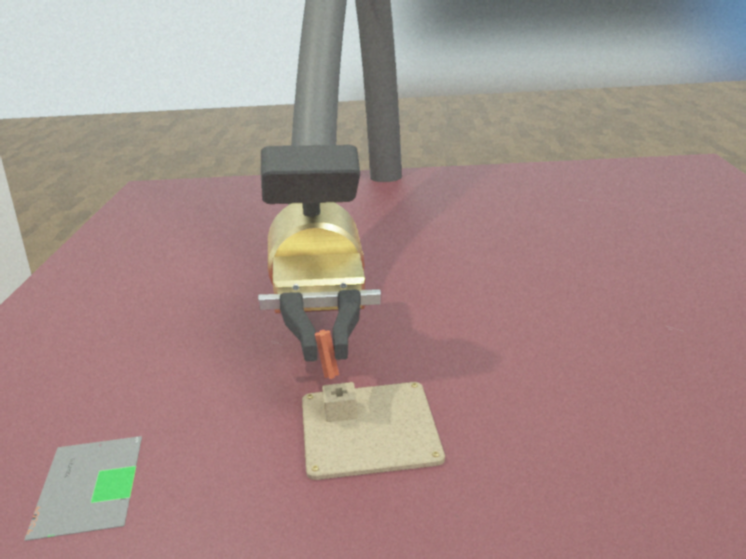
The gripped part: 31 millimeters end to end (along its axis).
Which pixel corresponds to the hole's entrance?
[339, 392]
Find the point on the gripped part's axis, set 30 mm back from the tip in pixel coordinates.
[322, 333]
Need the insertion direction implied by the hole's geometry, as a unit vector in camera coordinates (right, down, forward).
[0.06, 0.91, 0.41]
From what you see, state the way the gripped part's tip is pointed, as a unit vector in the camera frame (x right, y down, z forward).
[0.19, 0.95, 0.26]
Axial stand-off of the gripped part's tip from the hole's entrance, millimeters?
14 mm
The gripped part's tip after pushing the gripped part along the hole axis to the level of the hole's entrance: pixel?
[333, 394]
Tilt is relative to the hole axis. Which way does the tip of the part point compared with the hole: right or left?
Right
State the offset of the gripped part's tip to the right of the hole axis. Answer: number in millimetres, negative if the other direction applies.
-4
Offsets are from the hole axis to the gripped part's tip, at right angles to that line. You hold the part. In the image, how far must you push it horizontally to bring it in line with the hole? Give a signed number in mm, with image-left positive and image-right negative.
-4 mm
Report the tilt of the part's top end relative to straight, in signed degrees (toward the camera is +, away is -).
-9°
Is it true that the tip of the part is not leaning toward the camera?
No
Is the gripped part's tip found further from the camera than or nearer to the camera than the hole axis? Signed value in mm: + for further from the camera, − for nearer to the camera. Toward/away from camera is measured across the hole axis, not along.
-2
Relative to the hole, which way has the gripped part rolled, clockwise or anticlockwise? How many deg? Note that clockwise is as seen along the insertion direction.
Hard to tell from this view: probably between 23° clockwise and 7° anticlockwise. I'd look again from closer, or from another side.
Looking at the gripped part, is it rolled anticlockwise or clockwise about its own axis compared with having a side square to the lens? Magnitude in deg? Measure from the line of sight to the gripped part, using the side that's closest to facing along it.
Hard to tell from this view: probably between 13° clockwise and 17° anticlockwise. I'd look again from closer, or from another side.
